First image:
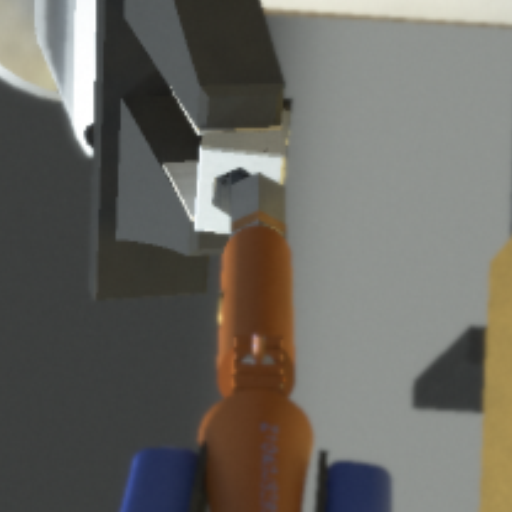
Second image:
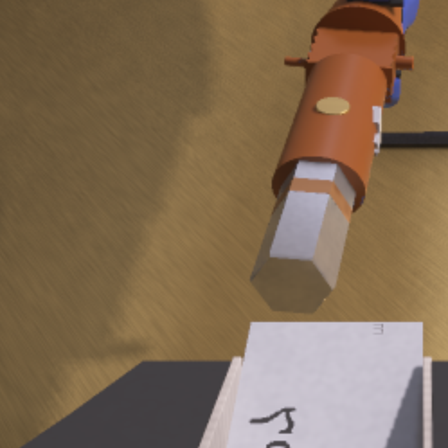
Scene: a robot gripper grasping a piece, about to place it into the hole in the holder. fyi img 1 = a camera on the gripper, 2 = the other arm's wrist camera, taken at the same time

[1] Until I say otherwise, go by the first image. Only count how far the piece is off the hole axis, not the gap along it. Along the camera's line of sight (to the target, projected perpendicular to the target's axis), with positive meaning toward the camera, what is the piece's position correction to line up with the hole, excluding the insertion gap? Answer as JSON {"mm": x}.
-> {"mm": -6.1}

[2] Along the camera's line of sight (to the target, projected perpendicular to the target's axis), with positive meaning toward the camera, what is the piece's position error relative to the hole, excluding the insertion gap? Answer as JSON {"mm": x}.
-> {"mm": 6.1}

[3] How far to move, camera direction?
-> 6.1 mm away from the camera.

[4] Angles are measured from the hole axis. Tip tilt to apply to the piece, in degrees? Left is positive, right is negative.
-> -4°

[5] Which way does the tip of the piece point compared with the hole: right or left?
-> Left

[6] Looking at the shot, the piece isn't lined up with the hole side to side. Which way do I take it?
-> Left

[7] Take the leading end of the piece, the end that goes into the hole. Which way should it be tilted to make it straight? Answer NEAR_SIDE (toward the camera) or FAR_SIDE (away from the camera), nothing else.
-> FAR_SIDE

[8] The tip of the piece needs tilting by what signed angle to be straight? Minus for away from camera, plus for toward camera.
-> -4°

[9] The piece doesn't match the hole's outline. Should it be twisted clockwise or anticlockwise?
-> clockwise

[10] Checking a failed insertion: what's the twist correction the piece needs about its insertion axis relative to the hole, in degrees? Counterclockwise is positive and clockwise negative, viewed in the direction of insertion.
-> -3°
